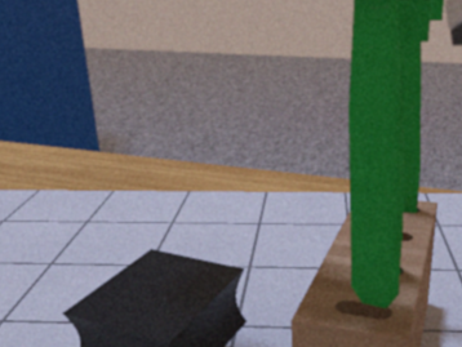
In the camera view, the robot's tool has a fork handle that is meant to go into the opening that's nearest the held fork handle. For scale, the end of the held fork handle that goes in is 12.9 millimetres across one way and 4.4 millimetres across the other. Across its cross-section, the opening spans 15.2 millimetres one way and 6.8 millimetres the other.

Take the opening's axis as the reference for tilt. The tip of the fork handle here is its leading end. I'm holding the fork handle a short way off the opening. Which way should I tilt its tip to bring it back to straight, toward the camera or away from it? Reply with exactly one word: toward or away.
away
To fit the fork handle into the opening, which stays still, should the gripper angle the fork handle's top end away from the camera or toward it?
Angle the top end 3 degrees toward the camera.
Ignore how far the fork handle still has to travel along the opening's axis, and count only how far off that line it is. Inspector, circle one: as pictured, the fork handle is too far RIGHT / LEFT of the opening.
Right
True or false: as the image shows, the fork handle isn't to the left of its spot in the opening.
True
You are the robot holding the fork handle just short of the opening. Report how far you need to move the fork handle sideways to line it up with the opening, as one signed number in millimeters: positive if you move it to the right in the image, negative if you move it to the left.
-3 mm
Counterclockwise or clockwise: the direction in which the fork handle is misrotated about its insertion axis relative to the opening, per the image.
clockwise
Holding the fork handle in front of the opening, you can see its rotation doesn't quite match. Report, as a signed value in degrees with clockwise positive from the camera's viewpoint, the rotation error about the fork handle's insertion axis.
+14 degrees
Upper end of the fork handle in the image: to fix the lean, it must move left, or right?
right
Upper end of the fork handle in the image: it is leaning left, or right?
left
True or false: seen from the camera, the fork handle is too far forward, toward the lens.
True
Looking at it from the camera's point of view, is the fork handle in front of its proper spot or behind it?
front
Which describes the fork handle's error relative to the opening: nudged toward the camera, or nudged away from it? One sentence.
It's nudged toward the camera.
